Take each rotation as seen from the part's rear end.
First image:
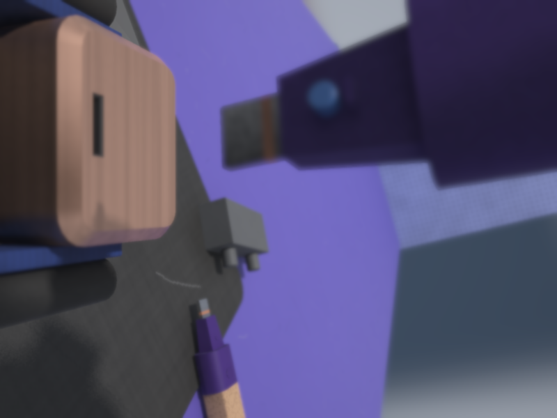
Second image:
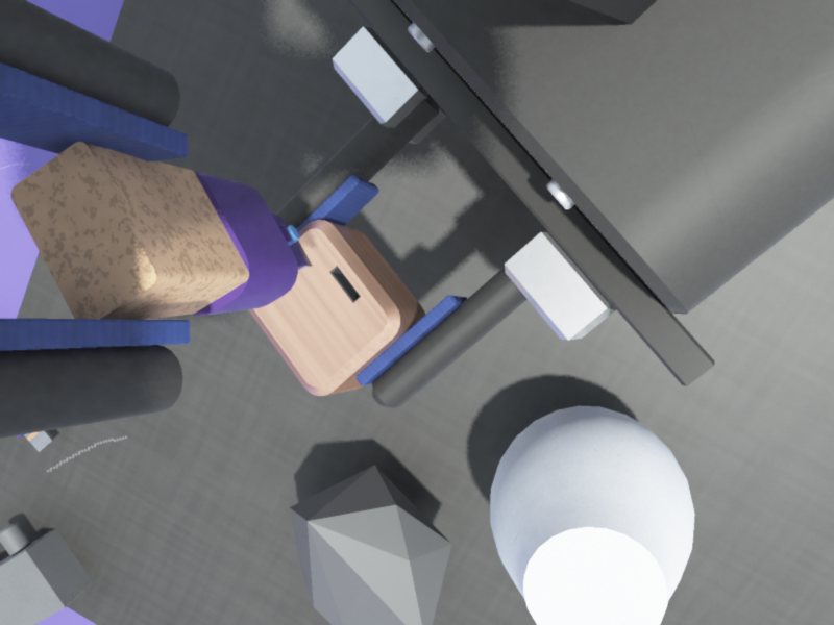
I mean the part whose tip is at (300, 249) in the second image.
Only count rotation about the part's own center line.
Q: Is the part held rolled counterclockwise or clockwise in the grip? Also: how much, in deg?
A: counterclockwise, 28°
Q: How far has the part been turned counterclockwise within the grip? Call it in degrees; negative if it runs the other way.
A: +28
